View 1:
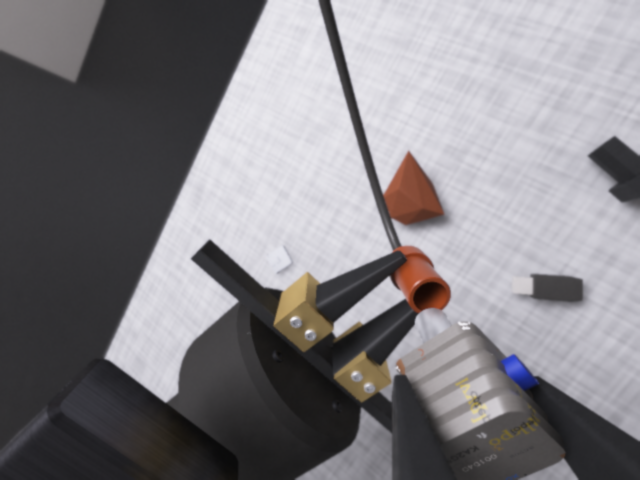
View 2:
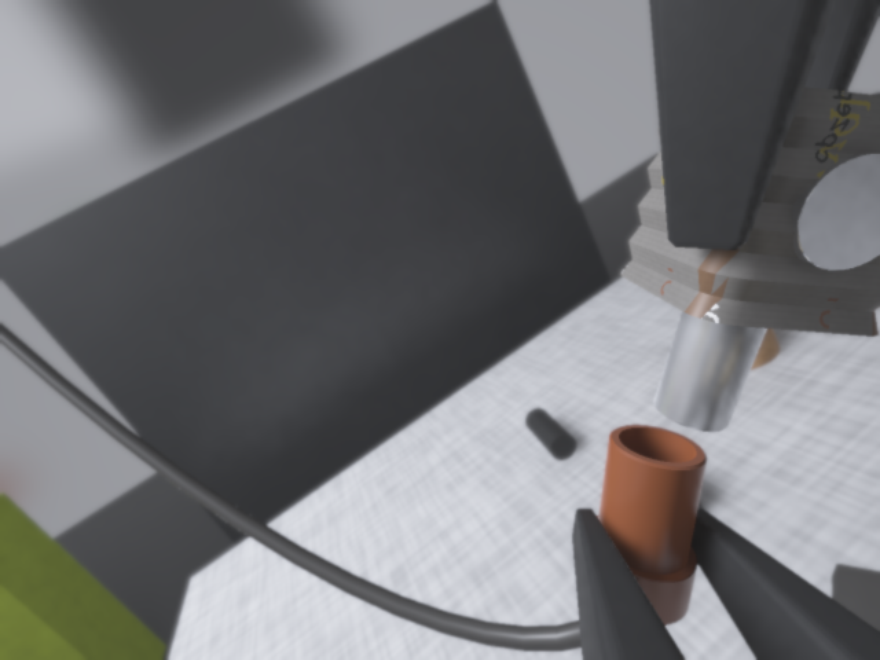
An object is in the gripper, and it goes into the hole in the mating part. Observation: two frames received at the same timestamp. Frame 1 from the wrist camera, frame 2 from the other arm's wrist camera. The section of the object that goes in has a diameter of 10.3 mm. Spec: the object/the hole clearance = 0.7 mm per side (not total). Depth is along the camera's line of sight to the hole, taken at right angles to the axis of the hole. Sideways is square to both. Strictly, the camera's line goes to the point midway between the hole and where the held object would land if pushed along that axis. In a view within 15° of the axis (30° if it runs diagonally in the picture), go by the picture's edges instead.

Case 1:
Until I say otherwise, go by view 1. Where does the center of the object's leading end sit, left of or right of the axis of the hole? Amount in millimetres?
Left, 4.2 mm
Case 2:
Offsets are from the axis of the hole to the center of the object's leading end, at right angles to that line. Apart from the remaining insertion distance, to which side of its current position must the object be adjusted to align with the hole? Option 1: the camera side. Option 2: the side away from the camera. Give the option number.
1
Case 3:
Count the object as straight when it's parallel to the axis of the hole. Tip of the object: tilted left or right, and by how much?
Right by 6°
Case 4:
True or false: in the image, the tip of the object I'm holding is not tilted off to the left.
True
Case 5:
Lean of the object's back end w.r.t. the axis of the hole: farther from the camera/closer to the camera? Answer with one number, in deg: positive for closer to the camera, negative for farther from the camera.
-5
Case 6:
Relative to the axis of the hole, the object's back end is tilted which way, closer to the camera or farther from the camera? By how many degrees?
Farther, 5°
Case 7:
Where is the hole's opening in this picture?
(430, 297)
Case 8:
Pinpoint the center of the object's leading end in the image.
(430, 320)
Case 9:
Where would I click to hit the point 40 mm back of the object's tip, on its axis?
(488, 444)
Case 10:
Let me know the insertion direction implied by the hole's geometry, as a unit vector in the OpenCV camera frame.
[-0.01, -0.31, 0.95]
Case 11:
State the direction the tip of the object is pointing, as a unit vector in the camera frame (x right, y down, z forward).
[0.02, -0.44, 0.90]
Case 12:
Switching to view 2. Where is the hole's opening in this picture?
(656, 443)
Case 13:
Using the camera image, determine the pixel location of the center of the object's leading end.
(689, 413)
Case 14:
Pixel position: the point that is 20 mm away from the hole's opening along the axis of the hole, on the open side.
(674, 328)
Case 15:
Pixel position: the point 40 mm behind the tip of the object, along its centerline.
(789, 131)
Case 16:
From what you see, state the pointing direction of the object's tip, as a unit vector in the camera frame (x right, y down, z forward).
[-0.09, 0.93, 0.36]
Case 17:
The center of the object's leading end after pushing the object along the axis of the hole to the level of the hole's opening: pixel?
(681, 457)
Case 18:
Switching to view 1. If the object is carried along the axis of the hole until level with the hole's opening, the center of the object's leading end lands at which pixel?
(422, 308)
